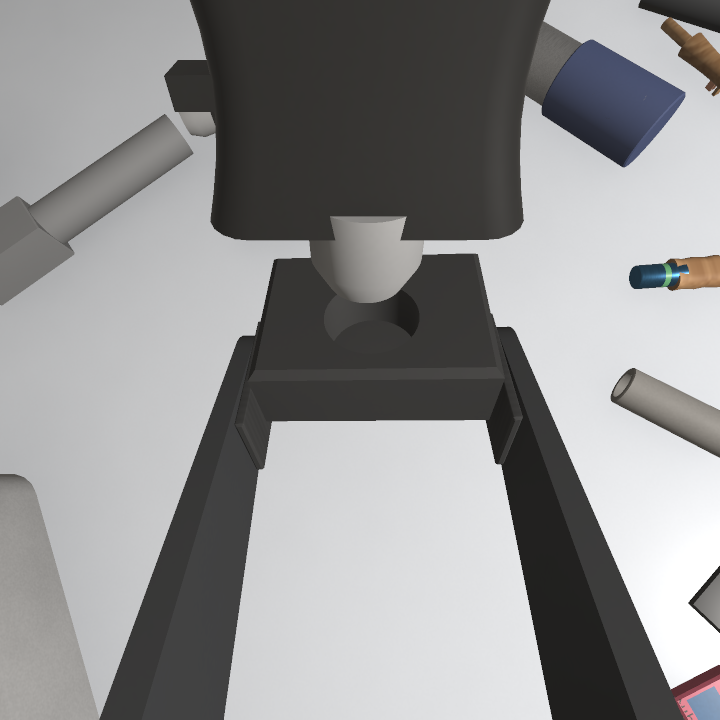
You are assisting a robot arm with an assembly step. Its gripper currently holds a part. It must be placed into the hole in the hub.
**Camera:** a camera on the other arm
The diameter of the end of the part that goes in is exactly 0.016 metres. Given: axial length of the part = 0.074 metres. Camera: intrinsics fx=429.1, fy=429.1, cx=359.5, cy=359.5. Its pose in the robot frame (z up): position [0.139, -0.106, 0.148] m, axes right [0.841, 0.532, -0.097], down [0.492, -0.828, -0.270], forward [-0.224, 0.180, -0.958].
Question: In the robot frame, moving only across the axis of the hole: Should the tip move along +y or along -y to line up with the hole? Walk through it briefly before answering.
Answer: Move right ≈ 0.6 mm, along [0.82, 0.57, -0.06]
Move farther from the camera ≈ 6.6 mm, along [-0.55, 0.76, -0.36]
y: 0.6 × 0.57 + 6.6 × 0.76 = 5.4 mm
Answer: +y

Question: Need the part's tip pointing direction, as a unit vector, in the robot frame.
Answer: [0.15, -0.40, -0.90]

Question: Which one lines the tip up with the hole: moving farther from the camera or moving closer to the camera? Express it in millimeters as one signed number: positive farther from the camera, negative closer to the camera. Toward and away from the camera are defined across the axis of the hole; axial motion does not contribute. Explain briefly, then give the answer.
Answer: Tip at (365,278), hole at (371,315)
Gap along the axis ≈ 15.6 mm
Pushed straight in, it lands at (369,342)
Its miss has a component of 26.6 px closer to the camera
Scale that way ≈ 4.06 px/mm
Offset = 26.6 / 4.06 = 6.6 mm
Answer: 6.6

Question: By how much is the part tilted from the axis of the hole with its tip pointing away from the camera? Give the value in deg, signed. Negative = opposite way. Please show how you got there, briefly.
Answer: If it were straight, the part would be seen about 48° from end-on
It's seen about 51° from end-on
Its back end leans 51 - 48 = 3° farther from the camera, so its tip points closer to the camera
Answer: -3

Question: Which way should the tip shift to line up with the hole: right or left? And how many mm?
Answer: 0.6 mm right

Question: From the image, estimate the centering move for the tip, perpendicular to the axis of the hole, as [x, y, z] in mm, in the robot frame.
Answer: [-3.1, 5.3, -2.4]

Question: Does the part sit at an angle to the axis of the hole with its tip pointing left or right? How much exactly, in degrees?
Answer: 3° left

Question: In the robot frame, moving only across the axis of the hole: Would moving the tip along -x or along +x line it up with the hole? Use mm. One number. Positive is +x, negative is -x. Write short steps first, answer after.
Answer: Move right ≈ 0.6 mm, along [0.82, 0.57, -0.06]
Move farther from the camera ≈ 6.6 mm, along [-0.55, 0.76, -0.36]
x: 0.6 × 0.82 + 6.6 × -0.55 = -3.1 mm
Answer: -3.1
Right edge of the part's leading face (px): (403,277)
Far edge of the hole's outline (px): (369,282)
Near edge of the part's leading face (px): (367,303)
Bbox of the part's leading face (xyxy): [328, 255, 403, 302]
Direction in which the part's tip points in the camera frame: [0.00, 0.65, 0.76]
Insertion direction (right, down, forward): [0.05, 0.60, 0.80]
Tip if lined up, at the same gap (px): (368,250)
